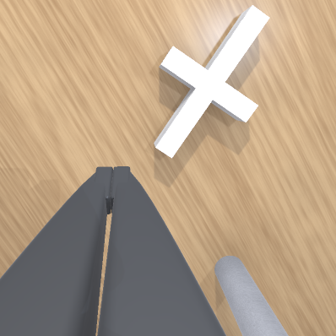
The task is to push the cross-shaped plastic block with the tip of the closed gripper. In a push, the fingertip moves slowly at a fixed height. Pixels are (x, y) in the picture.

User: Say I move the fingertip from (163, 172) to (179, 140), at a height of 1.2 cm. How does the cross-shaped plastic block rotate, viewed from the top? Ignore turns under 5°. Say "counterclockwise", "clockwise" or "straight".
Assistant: straight
